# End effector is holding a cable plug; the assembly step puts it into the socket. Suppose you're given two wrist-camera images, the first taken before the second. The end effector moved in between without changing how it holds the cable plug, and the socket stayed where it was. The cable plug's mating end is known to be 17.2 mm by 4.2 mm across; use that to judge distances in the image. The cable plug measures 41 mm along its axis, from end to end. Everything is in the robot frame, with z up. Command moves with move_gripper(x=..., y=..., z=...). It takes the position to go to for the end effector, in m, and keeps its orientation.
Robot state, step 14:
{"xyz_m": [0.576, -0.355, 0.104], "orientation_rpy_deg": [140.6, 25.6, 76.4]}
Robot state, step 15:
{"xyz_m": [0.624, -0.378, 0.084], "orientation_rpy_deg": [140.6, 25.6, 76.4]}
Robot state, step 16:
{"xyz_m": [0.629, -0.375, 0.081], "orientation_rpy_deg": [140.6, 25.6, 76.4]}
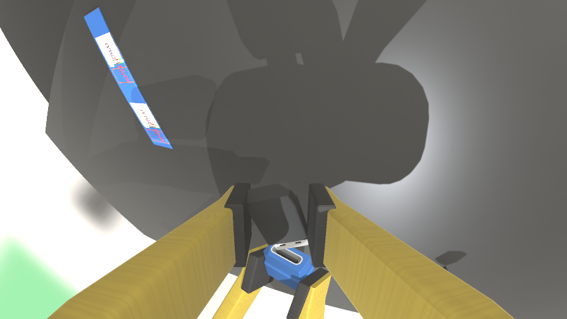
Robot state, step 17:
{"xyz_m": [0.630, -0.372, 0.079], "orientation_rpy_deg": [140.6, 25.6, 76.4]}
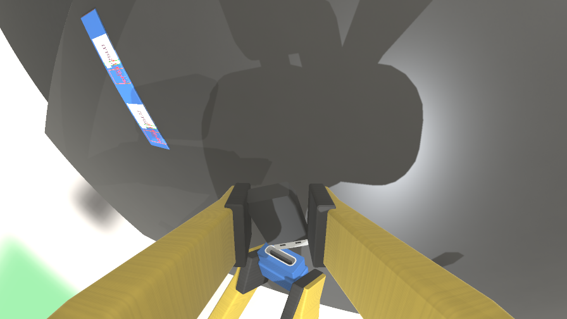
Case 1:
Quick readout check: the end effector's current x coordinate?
0.630 m
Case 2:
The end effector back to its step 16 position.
move_gripper(x=0.629, y=-0.375, z=0.081)
